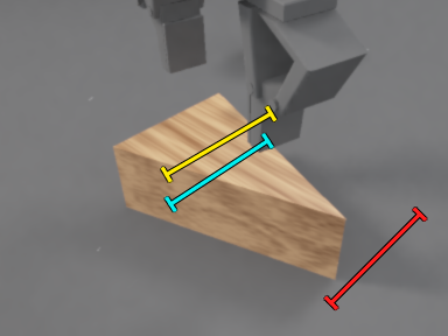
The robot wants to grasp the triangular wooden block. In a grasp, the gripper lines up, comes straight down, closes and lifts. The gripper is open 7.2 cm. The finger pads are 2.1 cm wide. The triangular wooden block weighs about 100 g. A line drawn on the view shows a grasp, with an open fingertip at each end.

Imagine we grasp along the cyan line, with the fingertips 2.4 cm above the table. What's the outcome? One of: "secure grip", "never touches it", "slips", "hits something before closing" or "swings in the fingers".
secure grip
